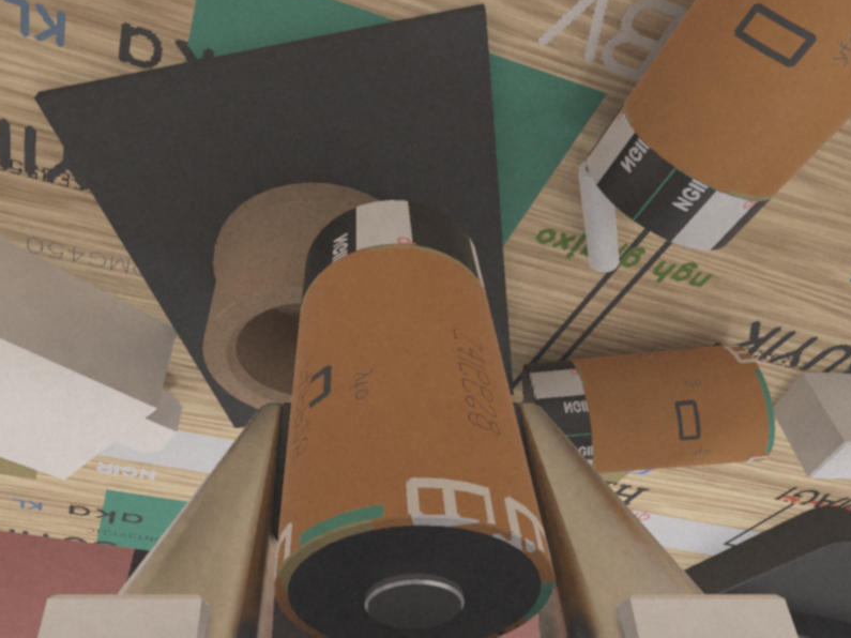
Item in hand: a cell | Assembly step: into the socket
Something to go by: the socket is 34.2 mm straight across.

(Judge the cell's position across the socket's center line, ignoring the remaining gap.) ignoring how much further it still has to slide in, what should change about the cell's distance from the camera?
make it farther

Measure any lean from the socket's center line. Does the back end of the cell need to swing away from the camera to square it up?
Yes

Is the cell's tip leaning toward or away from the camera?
It's leaning away from the camera.

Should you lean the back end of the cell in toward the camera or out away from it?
away

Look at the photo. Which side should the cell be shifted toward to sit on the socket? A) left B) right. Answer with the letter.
A

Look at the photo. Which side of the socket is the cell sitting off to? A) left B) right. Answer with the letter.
B
